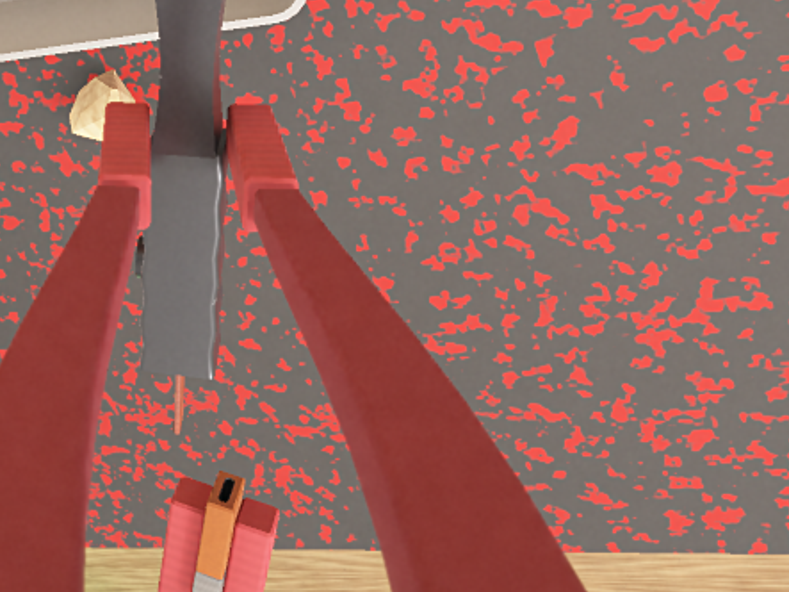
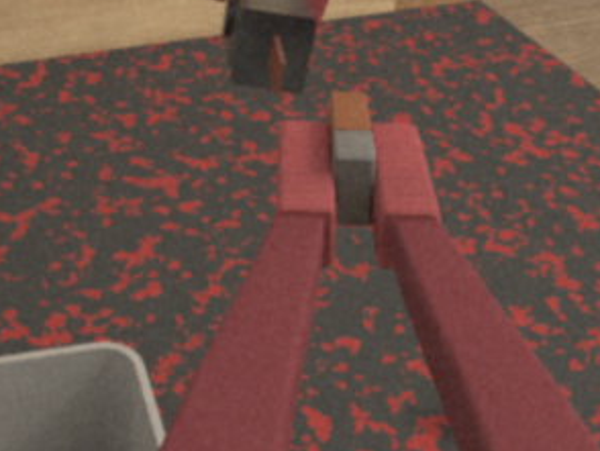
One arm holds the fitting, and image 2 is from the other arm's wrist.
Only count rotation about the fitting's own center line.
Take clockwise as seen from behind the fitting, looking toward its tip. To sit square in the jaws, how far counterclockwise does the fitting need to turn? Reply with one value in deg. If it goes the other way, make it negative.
9
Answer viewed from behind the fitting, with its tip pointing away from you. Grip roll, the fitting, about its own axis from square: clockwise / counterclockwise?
clockwise
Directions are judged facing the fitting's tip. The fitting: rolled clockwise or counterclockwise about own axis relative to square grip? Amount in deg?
9 deg counterclockwise
